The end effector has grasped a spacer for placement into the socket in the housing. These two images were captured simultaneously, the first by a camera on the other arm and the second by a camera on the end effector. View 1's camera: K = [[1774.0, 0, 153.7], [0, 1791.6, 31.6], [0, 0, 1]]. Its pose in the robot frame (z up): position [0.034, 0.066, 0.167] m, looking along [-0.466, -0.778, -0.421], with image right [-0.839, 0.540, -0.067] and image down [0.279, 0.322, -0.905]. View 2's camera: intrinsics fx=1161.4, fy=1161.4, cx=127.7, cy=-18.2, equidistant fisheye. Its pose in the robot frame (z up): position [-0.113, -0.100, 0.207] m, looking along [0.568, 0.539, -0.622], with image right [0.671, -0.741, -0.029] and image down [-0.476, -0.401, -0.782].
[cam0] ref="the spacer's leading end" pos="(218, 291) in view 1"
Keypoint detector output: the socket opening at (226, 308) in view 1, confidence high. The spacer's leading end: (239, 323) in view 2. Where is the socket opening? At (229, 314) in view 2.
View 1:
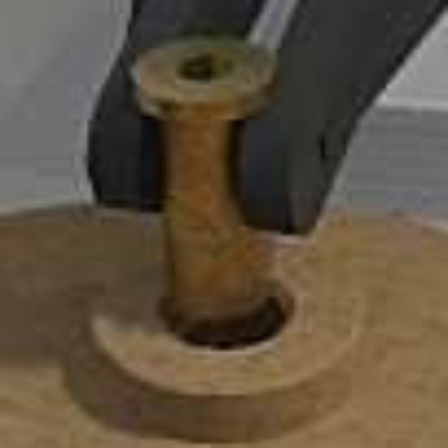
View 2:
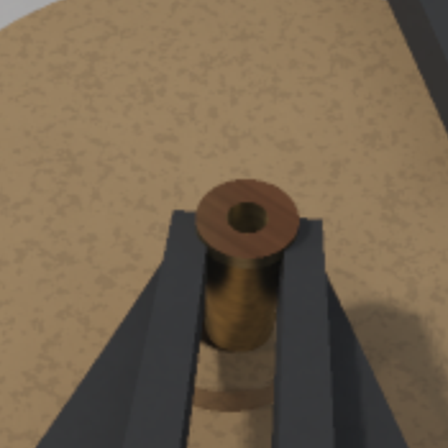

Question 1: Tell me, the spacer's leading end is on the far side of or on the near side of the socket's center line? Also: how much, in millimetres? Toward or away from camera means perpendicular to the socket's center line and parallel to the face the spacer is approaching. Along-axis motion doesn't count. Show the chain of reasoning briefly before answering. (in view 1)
View 1: leading end at (218, 291), socket at (226, 308)
View 2: leading end at (239, 323), socket at (229, 314)
Let g be the gap along the axis, d the offset away from view 1's camera, and s the offset to the right in view 1
s ≈ -0.6 mm
In view 1 it looks 1.6 mm out along the axis: 0.83 g + 0.56 d = 1.6
In view 2 it looks -1.2 mm out along the axis: 0.58 g - 0.76 d - 0.3 s = -1.2
Solving: g = 0.5 mm, d = 2.2 mm
Final answer: Far side, 2.2 mm
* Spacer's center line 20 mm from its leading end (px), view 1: (206, 93)
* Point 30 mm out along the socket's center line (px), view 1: (208, 1)
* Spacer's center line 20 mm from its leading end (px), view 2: (246, 230)
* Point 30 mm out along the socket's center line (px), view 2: (238, 166)
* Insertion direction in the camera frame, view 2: [0.03, 0.78, 0.62]
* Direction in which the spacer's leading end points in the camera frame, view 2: [0.03, 0.78, 0.62]
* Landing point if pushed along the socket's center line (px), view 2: (239, 325)
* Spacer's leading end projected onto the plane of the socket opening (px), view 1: (218, 295)
